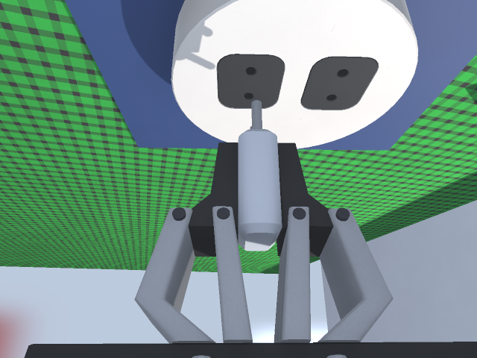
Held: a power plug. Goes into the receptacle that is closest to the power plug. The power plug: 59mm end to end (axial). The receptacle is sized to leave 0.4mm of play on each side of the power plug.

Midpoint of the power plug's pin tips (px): (255, 115)
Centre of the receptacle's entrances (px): (249, 84)
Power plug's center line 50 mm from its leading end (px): (257, 219)
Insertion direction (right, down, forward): [-0.01, -0.92, 0.40]
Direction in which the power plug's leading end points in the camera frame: [-0.01, -0.91, 0.41]
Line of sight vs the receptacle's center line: 50 degrees
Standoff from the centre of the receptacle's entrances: 24.6 mm
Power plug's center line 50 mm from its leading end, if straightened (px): (258, 220)
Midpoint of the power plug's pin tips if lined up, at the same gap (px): (250, 125)
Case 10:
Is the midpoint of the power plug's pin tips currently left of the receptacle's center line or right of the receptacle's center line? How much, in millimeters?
Right, 2.4 mm
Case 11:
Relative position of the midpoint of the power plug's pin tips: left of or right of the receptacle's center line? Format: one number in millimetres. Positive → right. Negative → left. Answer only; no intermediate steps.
2.4
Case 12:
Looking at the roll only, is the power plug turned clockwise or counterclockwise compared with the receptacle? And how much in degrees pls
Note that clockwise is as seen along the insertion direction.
Counterclockwise, 1 degree
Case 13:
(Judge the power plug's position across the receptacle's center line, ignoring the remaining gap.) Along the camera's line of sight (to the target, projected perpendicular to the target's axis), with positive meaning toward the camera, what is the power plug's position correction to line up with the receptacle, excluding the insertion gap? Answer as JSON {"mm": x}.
{"mm": -8.0}
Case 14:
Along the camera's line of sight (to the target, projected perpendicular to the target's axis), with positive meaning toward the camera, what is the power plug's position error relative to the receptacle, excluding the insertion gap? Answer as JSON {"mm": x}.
{"mm": 8.0}
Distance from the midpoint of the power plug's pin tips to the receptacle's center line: 8.4 mm
